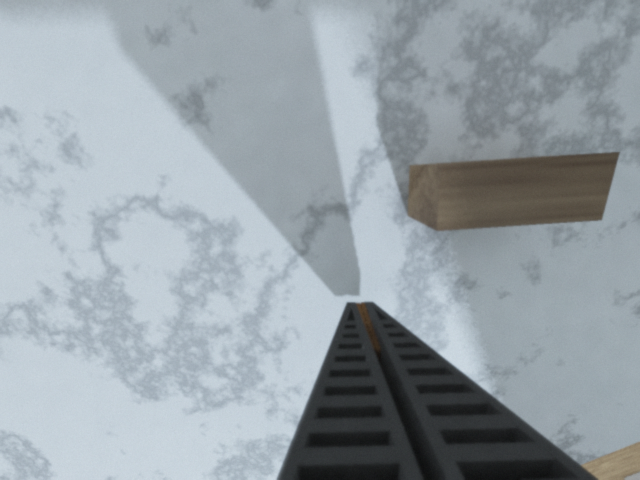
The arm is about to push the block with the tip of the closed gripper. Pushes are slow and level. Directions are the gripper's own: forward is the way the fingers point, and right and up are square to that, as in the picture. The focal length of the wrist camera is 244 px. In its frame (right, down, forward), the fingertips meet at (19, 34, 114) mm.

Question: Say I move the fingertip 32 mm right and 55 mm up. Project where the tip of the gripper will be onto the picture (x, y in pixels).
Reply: (441, 193)

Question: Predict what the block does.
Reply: It slides, and turns clockwise by about 30° (seen from above).
